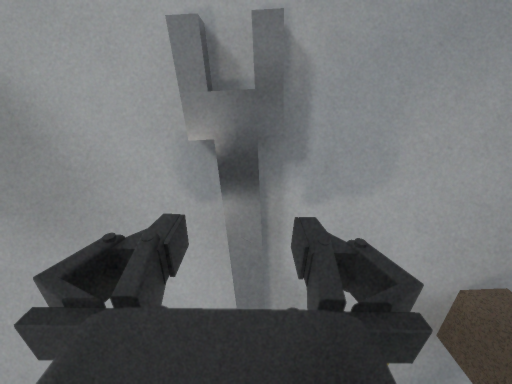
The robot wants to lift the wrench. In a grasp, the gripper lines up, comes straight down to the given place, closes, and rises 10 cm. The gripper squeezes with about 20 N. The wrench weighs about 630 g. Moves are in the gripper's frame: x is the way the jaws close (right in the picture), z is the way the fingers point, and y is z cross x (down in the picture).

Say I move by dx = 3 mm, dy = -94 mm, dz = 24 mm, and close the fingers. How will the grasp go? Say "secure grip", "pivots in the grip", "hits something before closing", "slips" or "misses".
hits something before closing

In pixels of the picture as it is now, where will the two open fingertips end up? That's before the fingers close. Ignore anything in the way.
(187, 19) and (313, 25)

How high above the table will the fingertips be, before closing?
4 mm

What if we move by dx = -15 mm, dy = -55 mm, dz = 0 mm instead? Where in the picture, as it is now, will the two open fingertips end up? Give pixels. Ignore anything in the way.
(137, 118) and (271, 123)

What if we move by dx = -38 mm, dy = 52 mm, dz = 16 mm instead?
(147, 277) and (226, 278)

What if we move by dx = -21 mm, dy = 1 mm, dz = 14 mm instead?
(157, 216) and (251, 218)
